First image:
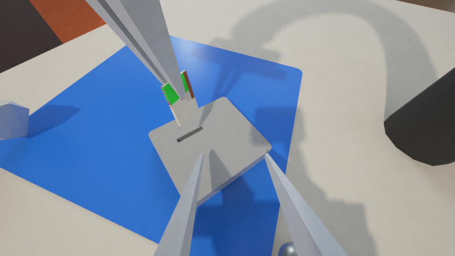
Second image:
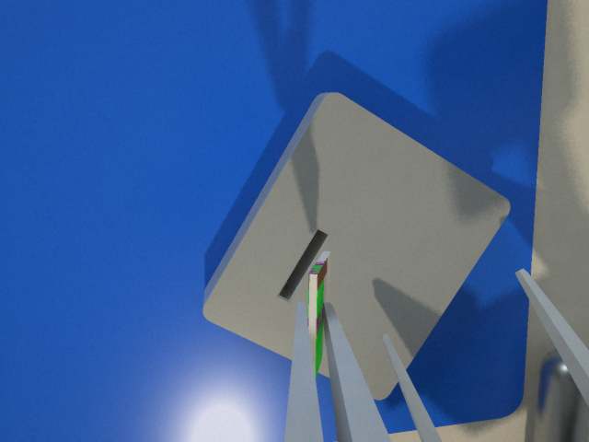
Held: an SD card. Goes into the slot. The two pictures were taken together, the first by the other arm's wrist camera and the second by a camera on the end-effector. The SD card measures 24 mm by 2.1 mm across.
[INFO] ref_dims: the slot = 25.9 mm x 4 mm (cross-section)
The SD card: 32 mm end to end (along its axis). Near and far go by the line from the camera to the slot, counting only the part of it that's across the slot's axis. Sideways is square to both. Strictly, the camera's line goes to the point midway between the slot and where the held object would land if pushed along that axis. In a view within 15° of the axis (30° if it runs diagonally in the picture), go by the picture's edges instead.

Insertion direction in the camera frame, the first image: [-0.05, 0.57, 0.82]
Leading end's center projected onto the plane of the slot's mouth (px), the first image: (193, 134)
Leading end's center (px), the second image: (326, 293)
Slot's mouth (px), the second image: (303, 265)
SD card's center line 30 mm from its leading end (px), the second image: (313, 324)
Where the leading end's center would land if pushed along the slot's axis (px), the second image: (310, 264)
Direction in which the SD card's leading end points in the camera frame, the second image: [0.16, -0.09, 0.98]
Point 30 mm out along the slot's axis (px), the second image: (320, 300)
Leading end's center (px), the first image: (189, 116)
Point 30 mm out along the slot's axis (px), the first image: (185, 112)
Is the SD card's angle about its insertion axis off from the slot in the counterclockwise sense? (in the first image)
Yes.
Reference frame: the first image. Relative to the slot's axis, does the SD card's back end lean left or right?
Left
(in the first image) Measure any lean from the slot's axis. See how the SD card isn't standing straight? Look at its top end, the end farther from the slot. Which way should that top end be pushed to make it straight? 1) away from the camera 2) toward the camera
2
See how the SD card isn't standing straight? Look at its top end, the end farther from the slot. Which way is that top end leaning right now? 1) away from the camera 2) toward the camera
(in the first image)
1
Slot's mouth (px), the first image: (190, 133)
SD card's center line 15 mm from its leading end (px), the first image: (182, 100)
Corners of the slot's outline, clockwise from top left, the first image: (176, 138), (201, 125), (203, 128), (178, 142)
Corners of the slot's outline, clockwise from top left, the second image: (318, 229), (328, 235), (289, 300), (278, 295)
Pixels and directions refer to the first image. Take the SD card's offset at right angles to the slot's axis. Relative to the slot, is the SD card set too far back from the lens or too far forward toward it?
Too far forward toward the lens, 1.3 mm.
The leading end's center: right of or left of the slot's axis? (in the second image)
Right
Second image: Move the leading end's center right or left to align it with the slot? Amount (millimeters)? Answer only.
Left, 2.4 mm
